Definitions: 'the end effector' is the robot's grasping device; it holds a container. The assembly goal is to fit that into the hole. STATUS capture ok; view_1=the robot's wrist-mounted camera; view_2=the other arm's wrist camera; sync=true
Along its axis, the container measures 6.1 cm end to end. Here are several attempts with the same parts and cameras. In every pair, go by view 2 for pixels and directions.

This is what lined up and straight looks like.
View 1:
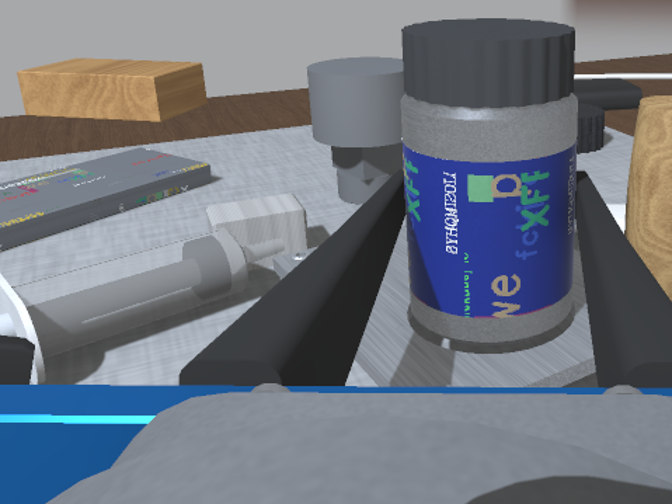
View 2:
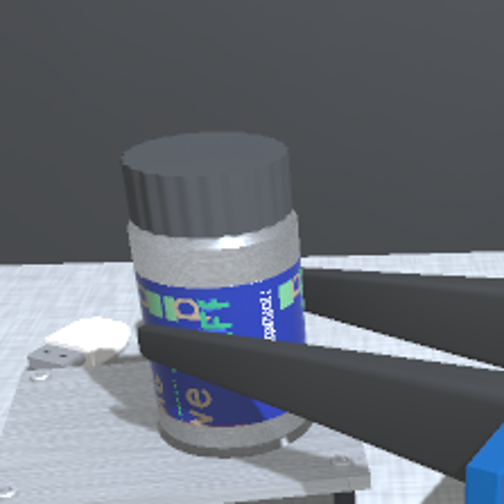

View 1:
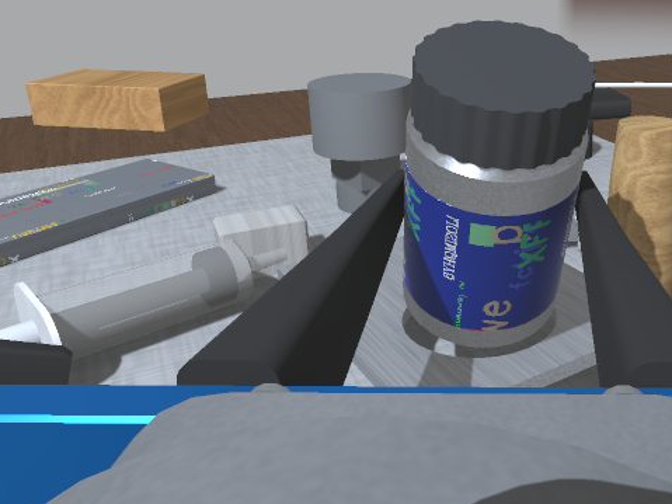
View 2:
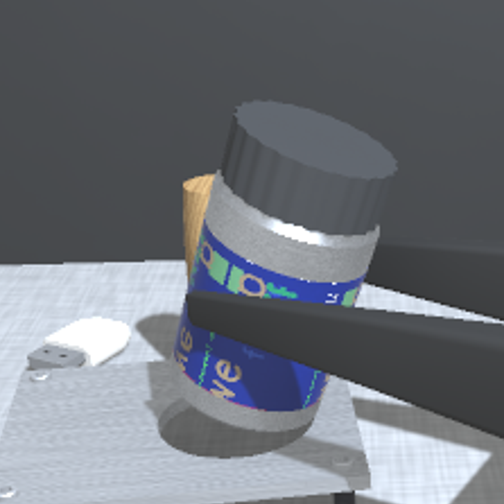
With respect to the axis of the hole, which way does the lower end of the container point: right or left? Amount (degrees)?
19° left

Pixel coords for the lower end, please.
(243, 391)

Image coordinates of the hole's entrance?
(236, 418)

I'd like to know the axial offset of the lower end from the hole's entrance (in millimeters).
7.5
